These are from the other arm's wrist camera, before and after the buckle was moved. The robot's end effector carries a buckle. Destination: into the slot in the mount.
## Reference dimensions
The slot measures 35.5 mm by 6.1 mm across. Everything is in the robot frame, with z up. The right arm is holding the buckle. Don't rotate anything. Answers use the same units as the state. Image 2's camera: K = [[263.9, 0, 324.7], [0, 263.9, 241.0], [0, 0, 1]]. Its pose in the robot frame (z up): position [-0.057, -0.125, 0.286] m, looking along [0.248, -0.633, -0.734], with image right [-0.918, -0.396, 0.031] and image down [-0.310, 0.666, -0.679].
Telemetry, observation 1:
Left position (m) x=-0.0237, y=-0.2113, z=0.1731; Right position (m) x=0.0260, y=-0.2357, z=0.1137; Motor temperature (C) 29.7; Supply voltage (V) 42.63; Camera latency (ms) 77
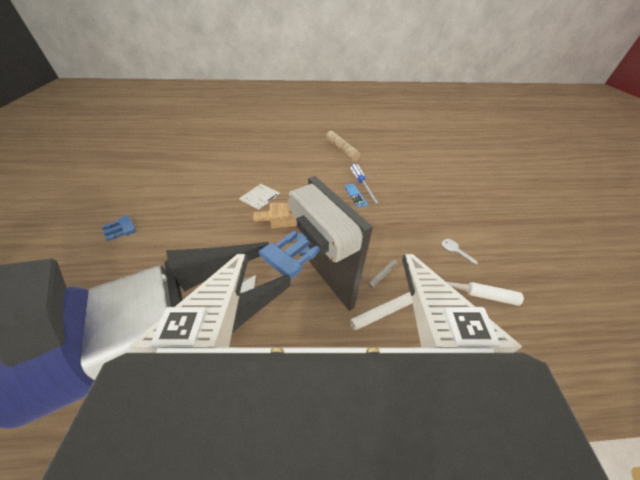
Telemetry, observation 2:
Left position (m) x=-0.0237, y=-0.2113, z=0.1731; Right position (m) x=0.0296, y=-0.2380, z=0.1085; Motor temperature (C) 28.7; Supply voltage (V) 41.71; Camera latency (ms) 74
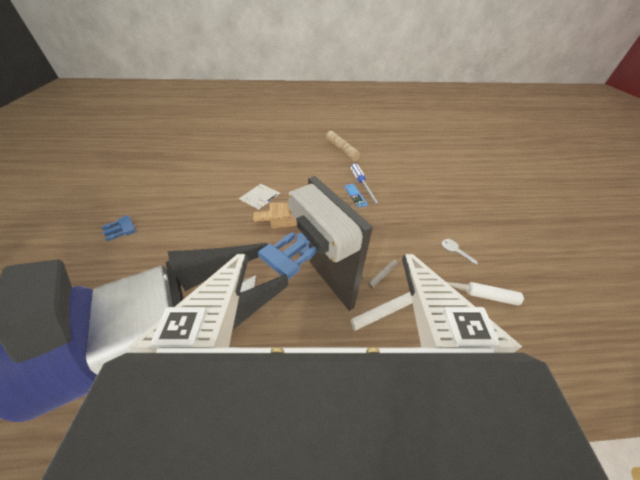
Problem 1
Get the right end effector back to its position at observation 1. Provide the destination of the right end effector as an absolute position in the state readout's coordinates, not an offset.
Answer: x=0.0260, y=-0.2357, z=0.1137
